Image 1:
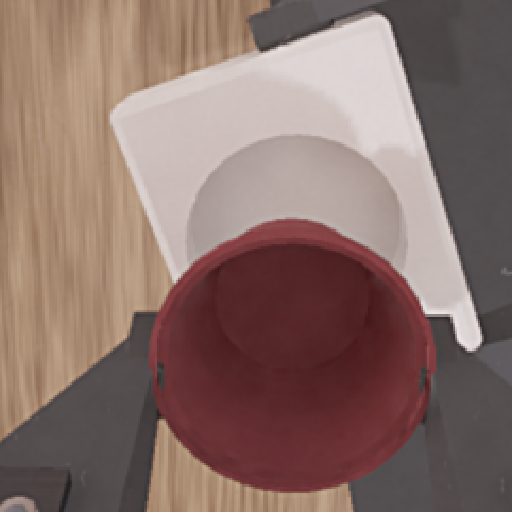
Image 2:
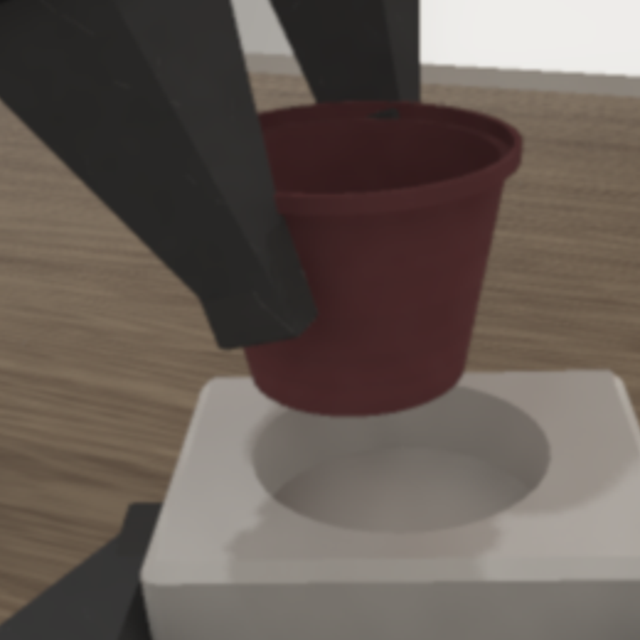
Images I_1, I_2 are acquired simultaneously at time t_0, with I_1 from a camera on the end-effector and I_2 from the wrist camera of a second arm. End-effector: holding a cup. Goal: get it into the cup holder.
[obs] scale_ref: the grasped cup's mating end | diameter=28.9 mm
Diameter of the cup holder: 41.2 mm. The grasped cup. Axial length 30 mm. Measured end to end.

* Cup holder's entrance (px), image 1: (295,244)
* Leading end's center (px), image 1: (291,297)
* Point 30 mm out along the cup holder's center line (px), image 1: (295,301)
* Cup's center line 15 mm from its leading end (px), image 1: (291,329)
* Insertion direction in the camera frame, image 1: [0.06, -0.32, 0.95]
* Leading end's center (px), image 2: (357,365)
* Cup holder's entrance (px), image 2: (400,448)
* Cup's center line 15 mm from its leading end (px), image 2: (353,260)
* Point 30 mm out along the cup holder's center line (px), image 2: (396,240)
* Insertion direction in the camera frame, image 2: [0.04, 0.85, 0.53]
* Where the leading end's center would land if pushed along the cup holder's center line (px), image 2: (360,439)
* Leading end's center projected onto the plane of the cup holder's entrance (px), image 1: (291,275)
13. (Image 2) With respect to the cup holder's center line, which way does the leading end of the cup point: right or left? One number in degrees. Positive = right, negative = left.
0.0
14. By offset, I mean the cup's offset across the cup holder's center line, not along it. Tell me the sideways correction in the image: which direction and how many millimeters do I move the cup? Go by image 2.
Right, 5.5 mm
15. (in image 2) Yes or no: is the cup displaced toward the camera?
No
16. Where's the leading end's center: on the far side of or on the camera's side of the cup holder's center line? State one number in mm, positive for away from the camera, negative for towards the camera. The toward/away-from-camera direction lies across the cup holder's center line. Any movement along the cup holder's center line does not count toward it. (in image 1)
6.1
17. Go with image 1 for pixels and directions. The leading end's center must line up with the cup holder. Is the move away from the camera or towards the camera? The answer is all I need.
Towards
